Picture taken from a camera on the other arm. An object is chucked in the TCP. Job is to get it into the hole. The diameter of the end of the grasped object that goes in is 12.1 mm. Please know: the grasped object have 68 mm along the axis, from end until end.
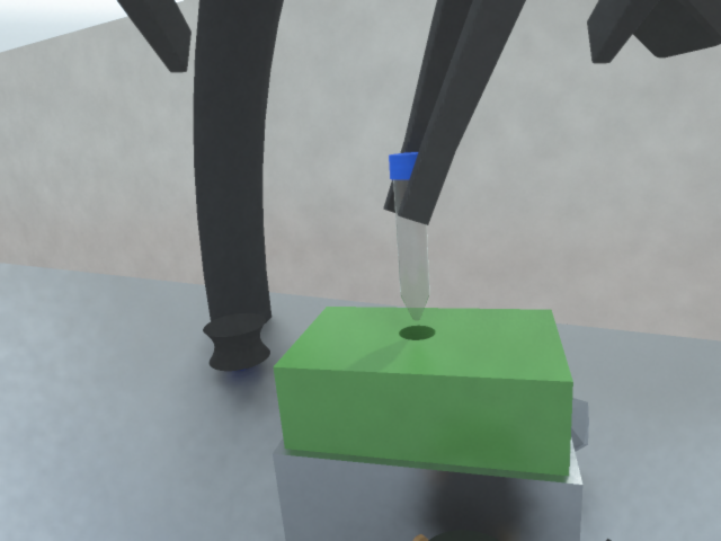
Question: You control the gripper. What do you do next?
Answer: It's lined up and straight, so slide it straight in.
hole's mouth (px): (417, 332)
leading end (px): (416, 319)
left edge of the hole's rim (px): (398, 333)
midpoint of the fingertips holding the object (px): (404, 216)
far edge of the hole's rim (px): (416, 325)
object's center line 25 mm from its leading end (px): (413, 261)
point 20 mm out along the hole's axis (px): (414, 287)
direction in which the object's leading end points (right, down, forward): [0.08, 0.96, 0.28]
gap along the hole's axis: 6.0 mm
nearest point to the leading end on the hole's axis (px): (416, 319)
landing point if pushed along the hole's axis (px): (417, 332)
